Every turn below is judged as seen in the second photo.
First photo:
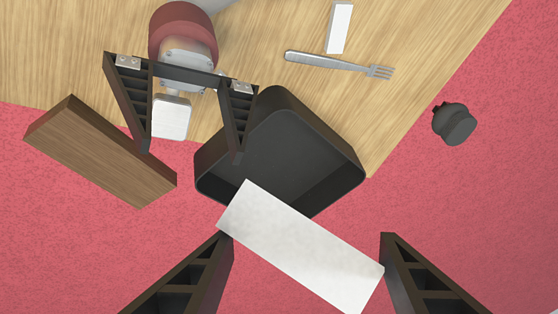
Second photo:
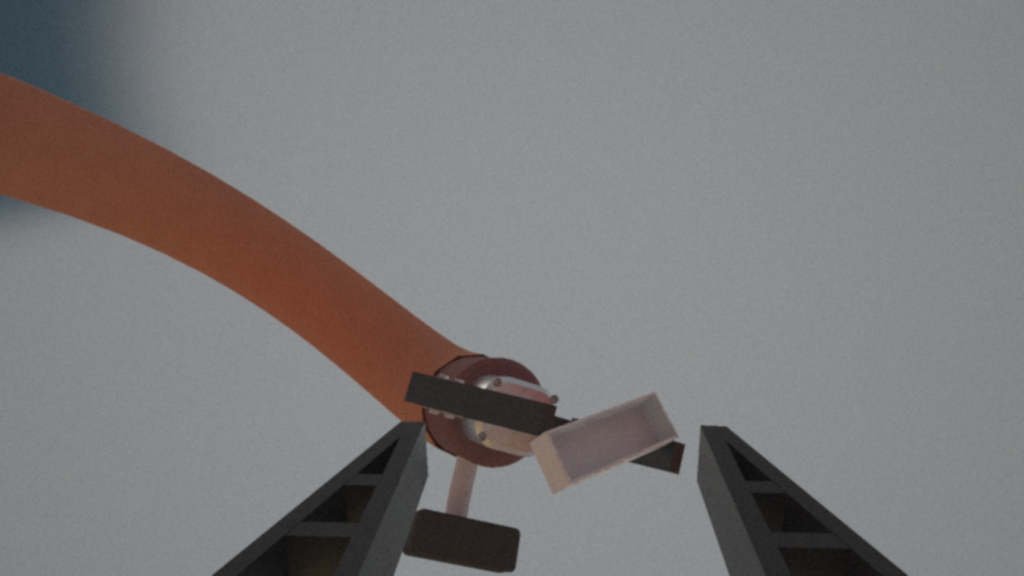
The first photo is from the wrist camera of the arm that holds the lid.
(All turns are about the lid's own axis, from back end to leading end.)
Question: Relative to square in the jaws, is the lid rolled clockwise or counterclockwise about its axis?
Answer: counterclockwise
